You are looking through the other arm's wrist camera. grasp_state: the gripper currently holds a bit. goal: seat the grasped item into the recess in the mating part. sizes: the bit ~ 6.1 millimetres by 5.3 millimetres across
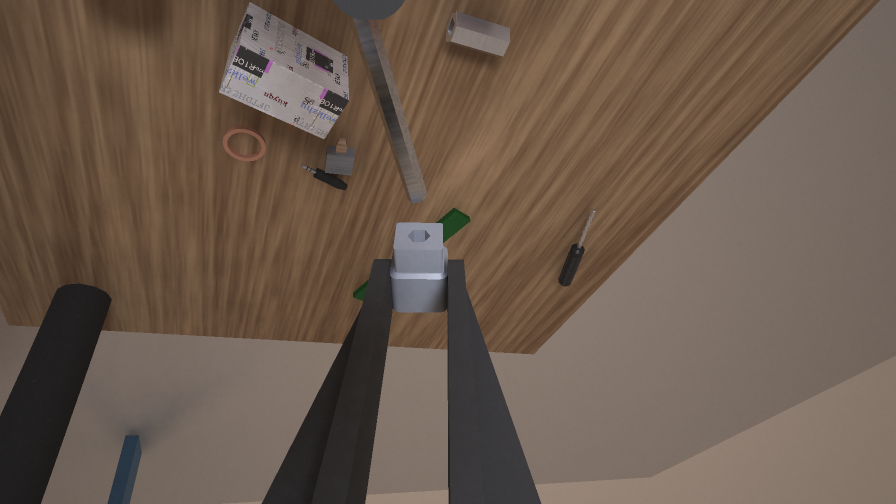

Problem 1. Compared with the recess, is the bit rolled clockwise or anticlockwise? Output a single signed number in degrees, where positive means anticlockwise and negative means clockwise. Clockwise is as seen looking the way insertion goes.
1
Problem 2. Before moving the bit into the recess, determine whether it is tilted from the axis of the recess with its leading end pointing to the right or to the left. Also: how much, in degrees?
right, 13 deg
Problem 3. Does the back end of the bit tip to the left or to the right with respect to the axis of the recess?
left
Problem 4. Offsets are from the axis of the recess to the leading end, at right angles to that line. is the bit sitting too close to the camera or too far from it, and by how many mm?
too far from the camera, 10.1 mm
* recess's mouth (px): (418, 235)
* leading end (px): (418, 198)
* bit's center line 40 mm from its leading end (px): (375, 61)
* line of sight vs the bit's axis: 59 deg
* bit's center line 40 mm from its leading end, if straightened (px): (413, 57)
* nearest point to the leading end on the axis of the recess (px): (418, 218)
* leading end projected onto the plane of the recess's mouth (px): (418, 215)
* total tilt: 13 deg
